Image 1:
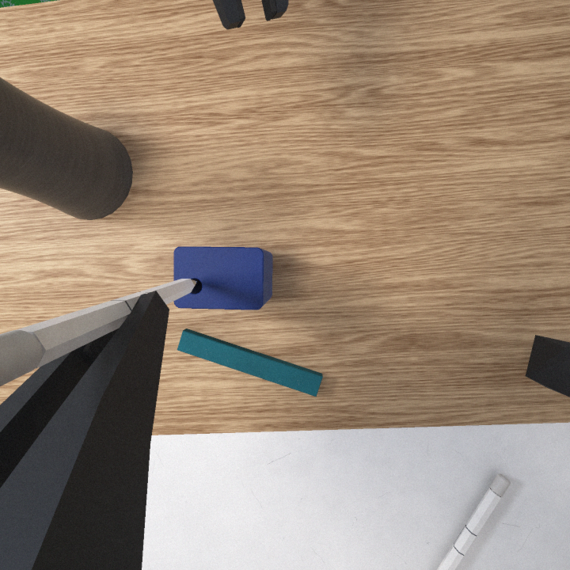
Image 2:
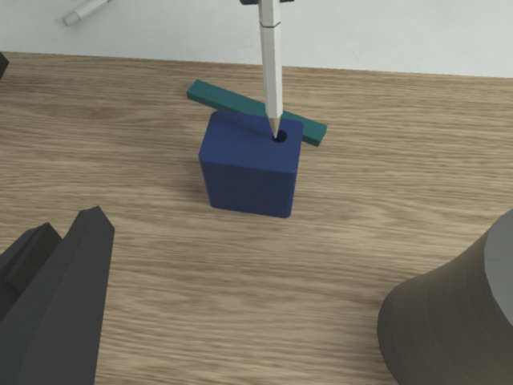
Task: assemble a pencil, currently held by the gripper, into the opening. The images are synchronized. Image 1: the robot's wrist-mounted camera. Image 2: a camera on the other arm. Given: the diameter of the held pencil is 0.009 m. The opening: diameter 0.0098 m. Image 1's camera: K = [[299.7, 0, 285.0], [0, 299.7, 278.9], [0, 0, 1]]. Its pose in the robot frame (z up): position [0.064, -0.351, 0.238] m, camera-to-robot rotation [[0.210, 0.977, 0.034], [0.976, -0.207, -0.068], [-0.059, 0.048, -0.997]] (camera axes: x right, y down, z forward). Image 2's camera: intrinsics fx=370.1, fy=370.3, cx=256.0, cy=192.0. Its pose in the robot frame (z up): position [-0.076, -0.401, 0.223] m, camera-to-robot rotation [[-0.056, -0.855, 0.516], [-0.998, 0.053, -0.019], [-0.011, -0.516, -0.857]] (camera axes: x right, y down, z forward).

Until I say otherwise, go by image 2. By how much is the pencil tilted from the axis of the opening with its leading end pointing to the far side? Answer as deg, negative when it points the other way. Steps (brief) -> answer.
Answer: Leading end at [275, 137]
50 mm back along its center line: [271, 62]
If it were straight, that would be at [278, 67]
The difference has a component of 4.6 px to the far side
At about 1.47 px/mm, that's 4.6 / 1.47 = 3.1 mm
Its tail end leans asin(3.1 / 50) = 4° that way, so its leading end points to the near side
=> -4

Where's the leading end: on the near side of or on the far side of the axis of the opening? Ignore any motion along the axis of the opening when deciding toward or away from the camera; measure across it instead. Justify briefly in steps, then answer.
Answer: Image 2: leading end at [275, 137], opening at [278, 135]
Image 1: leading end at [196, 281], opening at [194, 286]
Let g be the gap along the axis, d the offset away from image 2's camera, and s the offset to the right in image 2
s ≈ -2.1 mm
In image 2 it looks -1.0 mm out along the axis: 0.64 g + 0.77 d + 0.01 s = -1.0
In image 1 it looks -2.5 mm across the axis (down is positive): 0.99 d - 0.11 s = -2.5
Solving: g = 1.8 mm, d = -2.8 mm
=> near side

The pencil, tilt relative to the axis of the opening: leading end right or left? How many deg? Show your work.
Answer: Leading end at [275, 137]
50 mm back along its center line: [271, 62]
If it were straight, that would be at [278, 67]
The difference has a component of 7.3 px left
At about 2.17 px/mm, that's 7.3 / 2.17 = 3.4 mm
Its tail end leans asin(3.4 / 50) = 4° that way, so its leading end points right
=> right, 4 degrees

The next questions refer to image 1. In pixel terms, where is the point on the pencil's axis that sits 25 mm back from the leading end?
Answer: [182, 287]

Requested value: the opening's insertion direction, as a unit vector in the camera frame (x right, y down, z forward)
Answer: [0.06, -0.05, 1.00]

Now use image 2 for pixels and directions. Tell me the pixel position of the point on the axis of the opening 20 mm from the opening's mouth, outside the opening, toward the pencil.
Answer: [280, 111]

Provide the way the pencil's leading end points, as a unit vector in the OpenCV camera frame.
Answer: [0.07, 0.57, 0.82]

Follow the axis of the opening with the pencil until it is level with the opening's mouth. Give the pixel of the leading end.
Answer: [275, 139]

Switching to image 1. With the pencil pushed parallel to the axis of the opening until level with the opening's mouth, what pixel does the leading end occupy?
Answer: [197, 281]
